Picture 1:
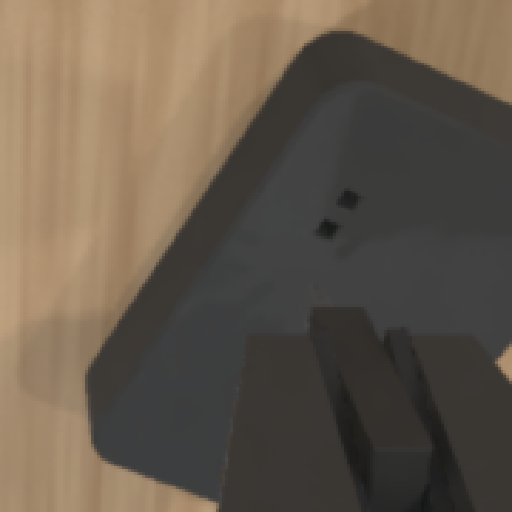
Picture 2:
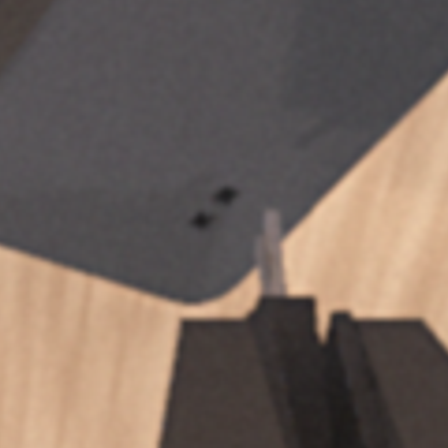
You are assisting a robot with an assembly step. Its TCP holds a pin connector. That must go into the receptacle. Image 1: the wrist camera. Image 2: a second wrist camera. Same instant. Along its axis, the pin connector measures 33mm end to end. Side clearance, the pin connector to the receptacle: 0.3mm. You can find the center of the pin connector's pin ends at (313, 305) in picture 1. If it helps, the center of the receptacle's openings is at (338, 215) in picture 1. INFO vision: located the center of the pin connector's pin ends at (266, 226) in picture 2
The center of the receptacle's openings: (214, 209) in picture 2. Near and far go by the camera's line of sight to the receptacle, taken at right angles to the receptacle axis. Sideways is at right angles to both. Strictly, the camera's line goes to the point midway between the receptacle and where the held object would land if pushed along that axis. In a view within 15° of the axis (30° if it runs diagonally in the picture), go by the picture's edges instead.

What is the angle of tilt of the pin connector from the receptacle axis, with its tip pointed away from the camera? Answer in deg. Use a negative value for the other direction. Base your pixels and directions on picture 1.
9.4

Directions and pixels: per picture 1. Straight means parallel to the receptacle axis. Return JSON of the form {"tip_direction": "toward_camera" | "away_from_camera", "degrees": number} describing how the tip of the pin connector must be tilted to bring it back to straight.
{"tip_direction": "toward_camera", "degrees": 9.4}
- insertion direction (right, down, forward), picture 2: [0.00, -0.82, 0.58]
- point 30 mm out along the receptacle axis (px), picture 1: (404, 423)
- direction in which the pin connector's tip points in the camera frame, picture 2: [0.00, -0.91, 0.42]
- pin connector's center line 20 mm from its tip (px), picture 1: (360, 411)

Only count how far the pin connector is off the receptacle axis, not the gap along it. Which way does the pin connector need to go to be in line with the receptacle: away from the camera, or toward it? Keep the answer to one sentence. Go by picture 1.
It needs to go toward the camera.

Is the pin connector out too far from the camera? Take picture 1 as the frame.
Yes
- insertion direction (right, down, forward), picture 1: [0.00, -0.65, 0.76]

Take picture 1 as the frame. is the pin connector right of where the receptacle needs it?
no

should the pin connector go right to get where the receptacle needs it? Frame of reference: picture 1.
yes
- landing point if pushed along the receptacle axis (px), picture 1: (301, 263)
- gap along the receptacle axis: 6.7 mm
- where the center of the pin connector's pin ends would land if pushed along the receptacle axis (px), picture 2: (256, 166)

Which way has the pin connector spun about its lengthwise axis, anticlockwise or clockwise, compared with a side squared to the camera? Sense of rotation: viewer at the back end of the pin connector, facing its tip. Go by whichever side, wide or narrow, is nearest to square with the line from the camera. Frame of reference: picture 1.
clockwise

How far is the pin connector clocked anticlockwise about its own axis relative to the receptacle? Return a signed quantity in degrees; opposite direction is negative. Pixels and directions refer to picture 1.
25.3
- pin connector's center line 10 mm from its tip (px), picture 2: (277, 334)

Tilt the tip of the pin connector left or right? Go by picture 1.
Right

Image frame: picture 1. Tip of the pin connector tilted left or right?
Left

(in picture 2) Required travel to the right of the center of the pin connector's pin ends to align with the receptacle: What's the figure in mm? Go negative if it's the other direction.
-3.9

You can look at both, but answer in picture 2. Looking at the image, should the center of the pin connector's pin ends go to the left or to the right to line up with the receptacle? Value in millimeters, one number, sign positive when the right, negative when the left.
-3.9
